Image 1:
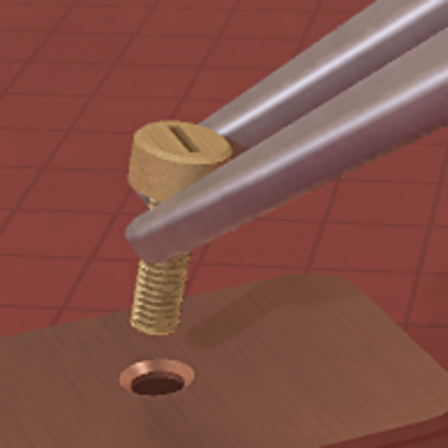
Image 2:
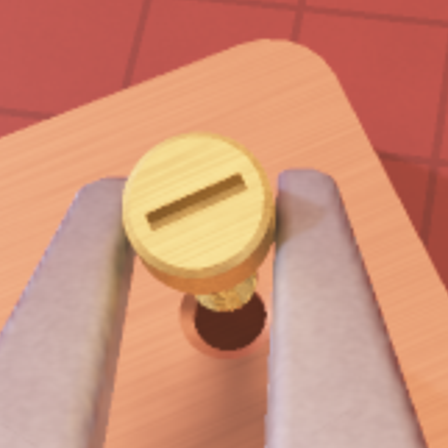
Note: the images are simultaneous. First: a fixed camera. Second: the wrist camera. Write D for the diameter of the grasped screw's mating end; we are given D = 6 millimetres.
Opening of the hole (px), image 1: (156, 377)
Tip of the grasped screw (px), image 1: (154, 324)
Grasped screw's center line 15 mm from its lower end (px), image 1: (172, 212)
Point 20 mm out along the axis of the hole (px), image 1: (147, 227)
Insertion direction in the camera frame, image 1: [0.01, 0.91, 0.41]
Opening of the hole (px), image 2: (229, 312)
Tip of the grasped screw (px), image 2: (224, 279)
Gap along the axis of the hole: 7.1 mm
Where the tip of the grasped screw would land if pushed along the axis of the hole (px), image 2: (231, 312)
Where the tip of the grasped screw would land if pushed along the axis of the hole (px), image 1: (157, 376)
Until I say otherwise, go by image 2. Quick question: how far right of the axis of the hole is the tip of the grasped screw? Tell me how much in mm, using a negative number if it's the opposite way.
+0.2
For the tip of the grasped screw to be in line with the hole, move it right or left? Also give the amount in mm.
0.2 mm left
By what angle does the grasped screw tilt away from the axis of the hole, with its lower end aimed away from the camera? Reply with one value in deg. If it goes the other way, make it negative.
+11
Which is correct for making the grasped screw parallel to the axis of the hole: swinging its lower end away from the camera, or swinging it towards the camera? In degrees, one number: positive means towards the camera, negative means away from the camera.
+11
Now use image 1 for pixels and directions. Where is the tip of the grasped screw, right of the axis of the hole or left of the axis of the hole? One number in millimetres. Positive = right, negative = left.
+0.1
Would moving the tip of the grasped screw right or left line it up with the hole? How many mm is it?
0.1 mm left
